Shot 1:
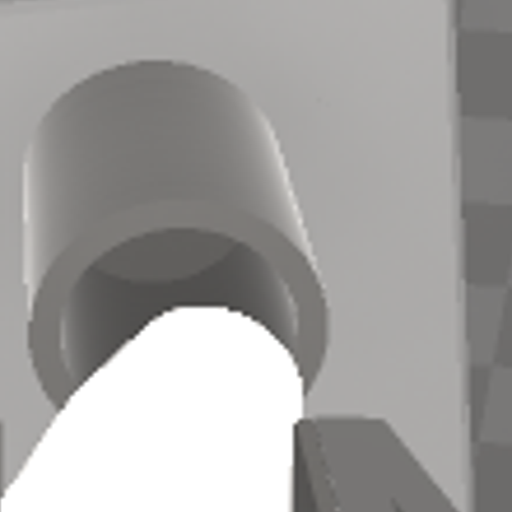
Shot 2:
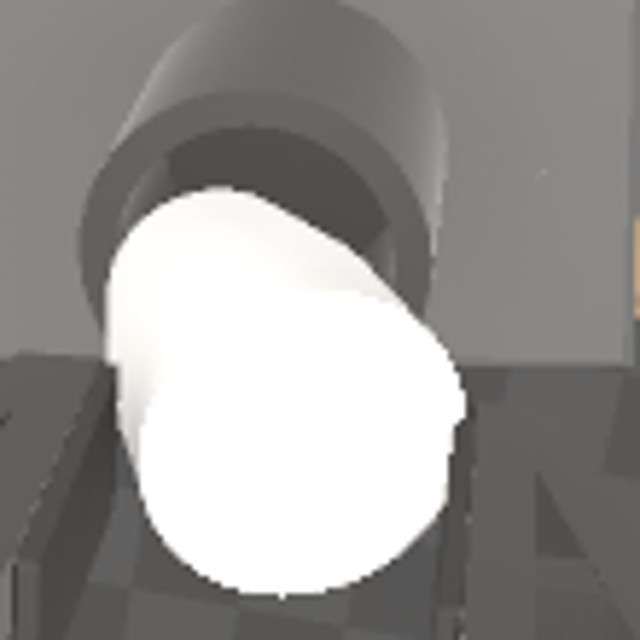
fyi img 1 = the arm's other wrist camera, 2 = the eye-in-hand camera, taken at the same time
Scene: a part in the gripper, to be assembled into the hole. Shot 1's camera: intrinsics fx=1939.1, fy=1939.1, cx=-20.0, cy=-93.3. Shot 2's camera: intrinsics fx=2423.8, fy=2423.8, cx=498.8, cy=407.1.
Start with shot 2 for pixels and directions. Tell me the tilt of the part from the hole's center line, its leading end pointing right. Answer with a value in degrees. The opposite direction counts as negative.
-20
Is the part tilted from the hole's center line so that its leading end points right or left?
left
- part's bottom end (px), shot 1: (214, 386)
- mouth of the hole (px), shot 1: (178, 333)
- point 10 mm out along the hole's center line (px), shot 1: (191, 407)
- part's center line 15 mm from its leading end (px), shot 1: (161, 503)
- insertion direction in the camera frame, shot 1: [0.00, -0.33, 0.94]
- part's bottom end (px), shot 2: (212, 288)
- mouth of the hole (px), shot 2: (255, 260)
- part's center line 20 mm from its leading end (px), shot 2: (291, 422)
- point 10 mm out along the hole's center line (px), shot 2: (238, 315)
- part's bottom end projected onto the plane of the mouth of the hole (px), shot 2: (224, 252)
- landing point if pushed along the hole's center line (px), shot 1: (204, 336)
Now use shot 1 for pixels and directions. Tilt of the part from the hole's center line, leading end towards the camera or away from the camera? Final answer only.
away
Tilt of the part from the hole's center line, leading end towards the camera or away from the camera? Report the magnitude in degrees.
away, 4°
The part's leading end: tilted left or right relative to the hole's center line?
right
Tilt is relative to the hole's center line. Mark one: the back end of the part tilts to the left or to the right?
left
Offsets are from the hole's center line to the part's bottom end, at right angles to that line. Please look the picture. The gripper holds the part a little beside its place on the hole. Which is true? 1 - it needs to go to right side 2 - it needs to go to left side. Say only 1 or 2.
2
